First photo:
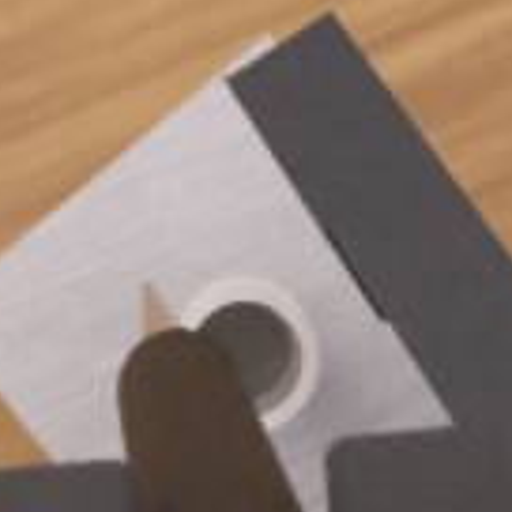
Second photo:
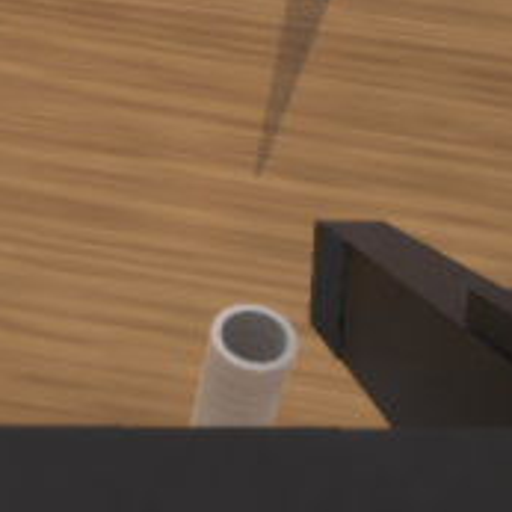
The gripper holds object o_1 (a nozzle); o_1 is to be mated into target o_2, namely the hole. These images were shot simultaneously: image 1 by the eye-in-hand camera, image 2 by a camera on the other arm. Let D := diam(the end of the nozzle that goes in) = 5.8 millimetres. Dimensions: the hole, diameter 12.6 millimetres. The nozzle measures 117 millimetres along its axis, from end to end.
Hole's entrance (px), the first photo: x=244, y=358
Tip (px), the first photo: x=147, y=287
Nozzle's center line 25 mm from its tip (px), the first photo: x=164, y=342
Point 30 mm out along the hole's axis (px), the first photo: x=246, y=368
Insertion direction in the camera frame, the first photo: [0.02, 0.16, 0.99]
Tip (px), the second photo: x=256, y=174
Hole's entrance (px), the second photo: x=254, y=336
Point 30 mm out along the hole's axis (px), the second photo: x=288, y=215
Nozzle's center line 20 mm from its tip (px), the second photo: x=281, y=89
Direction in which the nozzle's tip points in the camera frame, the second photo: [-0.07, 0.55, 0.83]
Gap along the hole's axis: 28.9 mm
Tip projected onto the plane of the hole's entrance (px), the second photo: x=229, y=290
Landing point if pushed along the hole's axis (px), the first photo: x=160, y=289

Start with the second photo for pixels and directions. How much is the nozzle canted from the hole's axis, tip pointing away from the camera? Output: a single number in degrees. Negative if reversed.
12

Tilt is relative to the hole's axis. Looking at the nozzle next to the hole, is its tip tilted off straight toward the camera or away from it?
Its tip is tilted off away from the camera.

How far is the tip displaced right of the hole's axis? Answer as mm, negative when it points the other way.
-6.7

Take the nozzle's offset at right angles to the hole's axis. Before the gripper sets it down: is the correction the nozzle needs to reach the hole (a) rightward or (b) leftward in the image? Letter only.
a

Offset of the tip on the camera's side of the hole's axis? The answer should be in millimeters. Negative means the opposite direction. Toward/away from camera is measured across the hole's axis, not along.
-9.7

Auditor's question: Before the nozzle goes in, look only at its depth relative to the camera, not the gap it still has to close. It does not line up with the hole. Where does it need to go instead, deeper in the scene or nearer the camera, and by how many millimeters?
Nearer the camera, 9.7 mm

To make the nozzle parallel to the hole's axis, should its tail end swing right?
No

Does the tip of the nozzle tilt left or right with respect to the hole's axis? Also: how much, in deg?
3° left

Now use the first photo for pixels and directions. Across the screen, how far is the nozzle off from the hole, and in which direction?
9.2 mm to the left

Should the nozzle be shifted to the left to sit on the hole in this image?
No
